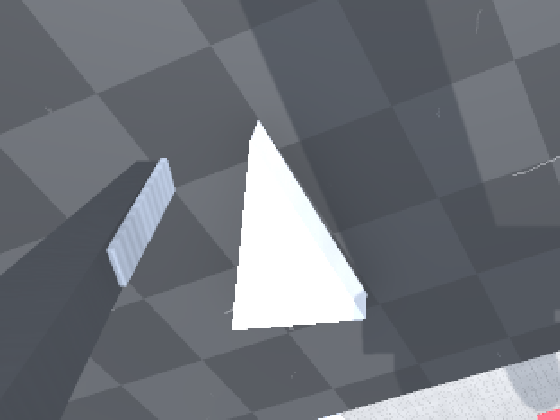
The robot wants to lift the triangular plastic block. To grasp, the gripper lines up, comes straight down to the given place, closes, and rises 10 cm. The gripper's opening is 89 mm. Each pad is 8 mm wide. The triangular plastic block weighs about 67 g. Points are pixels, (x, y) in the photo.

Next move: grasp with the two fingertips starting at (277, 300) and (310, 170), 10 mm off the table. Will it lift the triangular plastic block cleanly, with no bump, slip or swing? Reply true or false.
false
